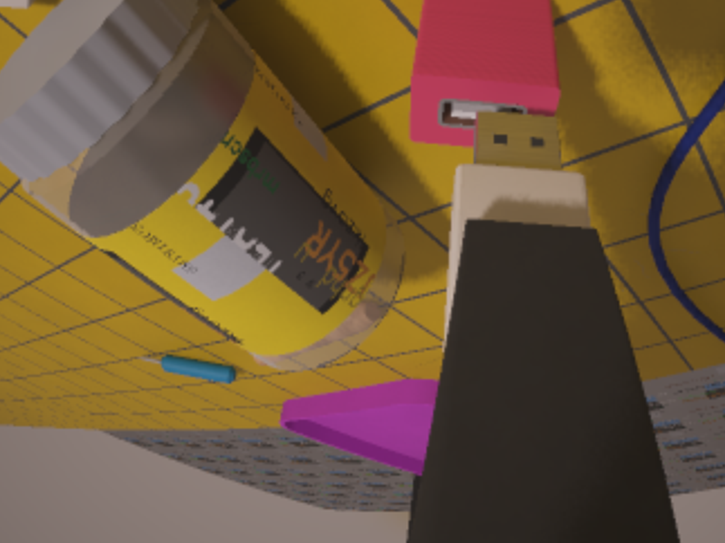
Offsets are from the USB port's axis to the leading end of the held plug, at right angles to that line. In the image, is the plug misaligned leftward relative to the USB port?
No
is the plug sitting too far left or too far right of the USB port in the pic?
too far right
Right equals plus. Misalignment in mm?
5.1 mm
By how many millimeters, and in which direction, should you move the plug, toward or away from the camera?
3.5 mm away from the camera
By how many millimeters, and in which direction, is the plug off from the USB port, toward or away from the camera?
3.5 mm toward the camera
